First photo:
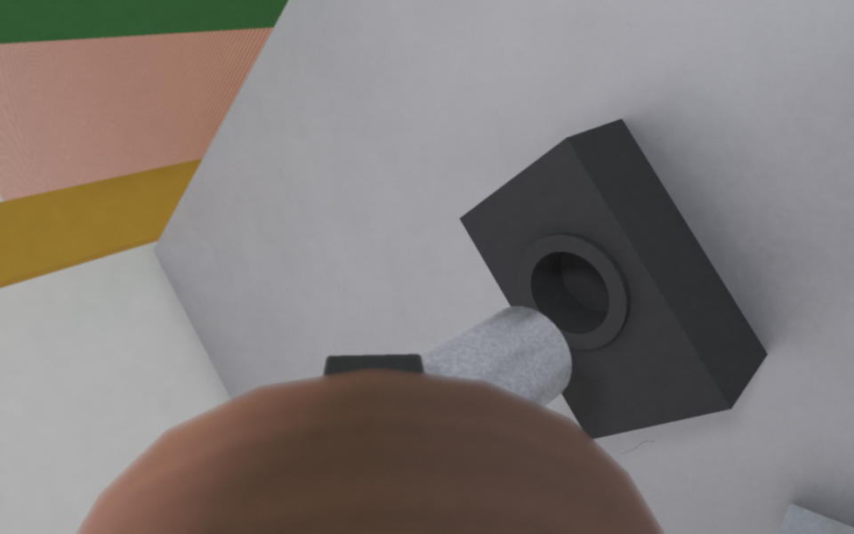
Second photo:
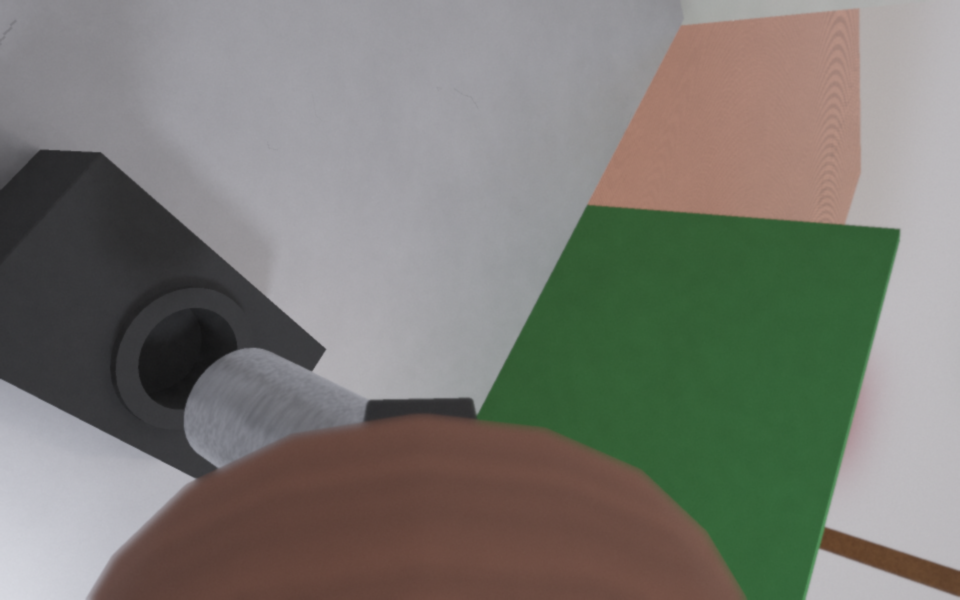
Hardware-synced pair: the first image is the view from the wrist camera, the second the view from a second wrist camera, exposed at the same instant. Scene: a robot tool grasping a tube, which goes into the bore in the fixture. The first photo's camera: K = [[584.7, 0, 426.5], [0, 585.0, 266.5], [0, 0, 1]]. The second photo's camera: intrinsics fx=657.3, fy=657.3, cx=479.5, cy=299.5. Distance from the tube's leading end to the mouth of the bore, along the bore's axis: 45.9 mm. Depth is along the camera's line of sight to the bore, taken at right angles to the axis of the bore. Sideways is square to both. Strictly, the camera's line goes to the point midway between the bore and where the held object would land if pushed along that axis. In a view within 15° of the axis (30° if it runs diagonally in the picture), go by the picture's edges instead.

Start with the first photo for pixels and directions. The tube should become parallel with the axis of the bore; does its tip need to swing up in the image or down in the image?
Up

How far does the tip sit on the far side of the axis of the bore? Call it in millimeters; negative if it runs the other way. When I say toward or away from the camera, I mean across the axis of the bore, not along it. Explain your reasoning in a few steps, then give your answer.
The first photo: tip at (526, 354), bore at (568, 293)
The second photo: tip at (241, 404), bore at (190, 358)
Let g be the gap along the axis, d the offset away from the first photo's camera, and s the offset downward in the first photo
s ≈ 8.5 mm
In the first photo it looks 22.4 mm out along the axis: 0.61 g + 0.79 d - 0.02 s = 22.4
In the second photo it looks 6.6 mm across the axis (down is positive): -1.0 d - 0.04 s = 6.6
Solving: g = 46.0 mm, d = -6.9 mm
=> -6.9

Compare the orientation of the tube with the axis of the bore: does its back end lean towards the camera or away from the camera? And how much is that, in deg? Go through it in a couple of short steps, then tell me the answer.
Tip at (526, 354)
20 mm back along its center line: (490, 377)
If it were straight, that would be at (489, 382)
The difference has a component of 3.3 px towards the camera
At about 2.19 px/mm, that's 3.3 / 2.19 = 1.5 mm
Its back end leans asin(1.5 / 20) = 4° that way, so its tip points away from the camera
=> Towards, 4°

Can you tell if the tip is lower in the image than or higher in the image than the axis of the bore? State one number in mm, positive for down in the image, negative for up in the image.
8.5
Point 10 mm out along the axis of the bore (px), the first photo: (554, 302)
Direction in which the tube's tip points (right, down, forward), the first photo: [0.66, -0.25, 0.71]
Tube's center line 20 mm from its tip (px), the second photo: (285, 430)
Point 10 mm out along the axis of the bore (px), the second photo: (207, 365)
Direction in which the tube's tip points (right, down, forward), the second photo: [-0.78, -0.24, 0.58]
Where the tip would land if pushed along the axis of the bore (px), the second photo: (158, 368)
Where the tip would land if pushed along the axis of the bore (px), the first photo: (593, 302)

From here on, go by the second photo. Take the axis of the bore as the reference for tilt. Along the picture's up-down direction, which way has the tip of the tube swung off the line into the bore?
Upward

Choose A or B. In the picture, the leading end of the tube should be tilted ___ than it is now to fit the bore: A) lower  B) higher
A
